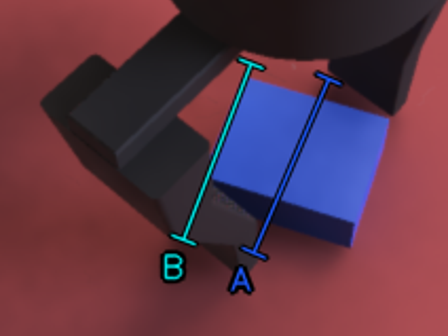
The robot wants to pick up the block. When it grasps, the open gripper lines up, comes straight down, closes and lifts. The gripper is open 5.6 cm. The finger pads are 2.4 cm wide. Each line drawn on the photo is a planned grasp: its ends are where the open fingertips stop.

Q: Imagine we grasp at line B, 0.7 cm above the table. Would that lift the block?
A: Yes
